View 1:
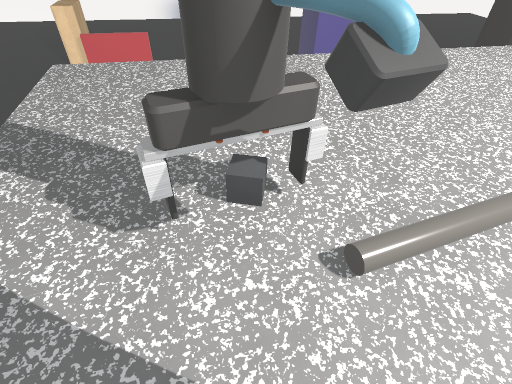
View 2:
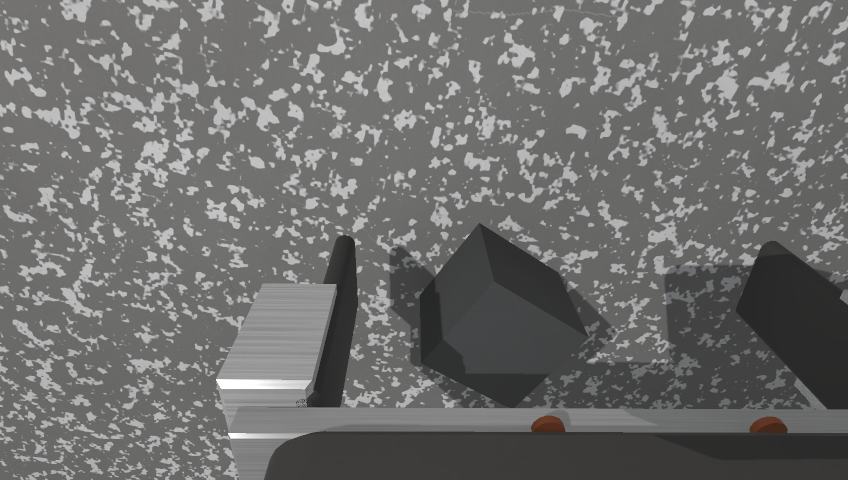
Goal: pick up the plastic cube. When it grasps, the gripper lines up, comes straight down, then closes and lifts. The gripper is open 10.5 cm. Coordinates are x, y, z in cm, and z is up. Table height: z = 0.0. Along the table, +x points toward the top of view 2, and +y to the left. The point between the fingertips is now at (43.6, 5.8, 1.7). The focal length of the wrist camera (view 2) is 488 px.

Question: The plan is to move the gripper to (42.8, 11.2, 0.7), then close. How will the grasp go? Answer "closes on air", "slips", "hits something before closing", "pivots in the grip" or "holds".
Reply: hits something before closing

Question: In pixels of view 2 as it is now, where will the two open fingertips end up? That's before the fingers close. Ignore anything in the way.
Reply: (175, 277) and (535, 281)

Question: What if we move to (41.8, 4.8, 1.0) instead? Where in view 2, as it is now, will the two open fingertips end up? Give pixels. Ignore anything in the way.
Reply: (397, 309) and (745, 312)

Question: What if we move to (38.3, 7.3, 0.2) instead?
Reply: (329, 377) and (629, 379)

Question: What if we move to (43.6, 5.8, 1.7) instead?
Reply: (357, 272) and (745, 277)

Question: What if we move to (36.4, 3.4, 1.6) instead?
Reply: (441, 447) and (746, 448)

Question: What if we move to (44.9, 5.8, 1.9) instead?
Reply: (351, 230) and (765, 236)
